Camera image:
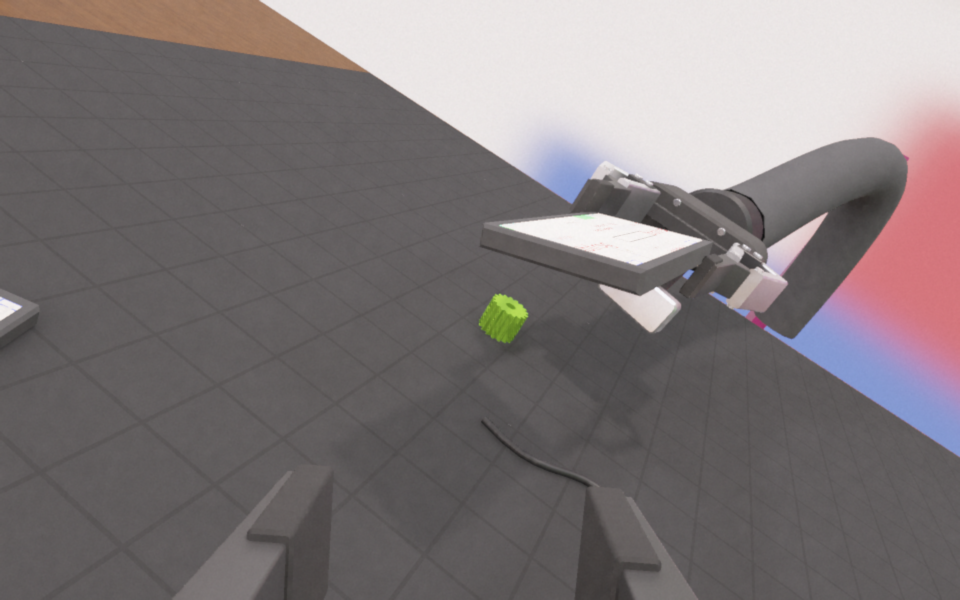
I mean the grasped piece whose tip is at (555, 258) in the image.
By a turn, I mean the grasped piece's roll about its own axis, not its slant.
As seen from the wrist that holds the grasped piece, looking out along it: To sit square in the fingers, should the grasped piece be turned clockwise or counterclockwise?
counterclockwise

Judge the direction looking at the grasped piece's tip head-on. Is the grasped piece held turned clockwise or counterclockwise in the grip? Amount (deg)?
counterclockwise, 20 degrees
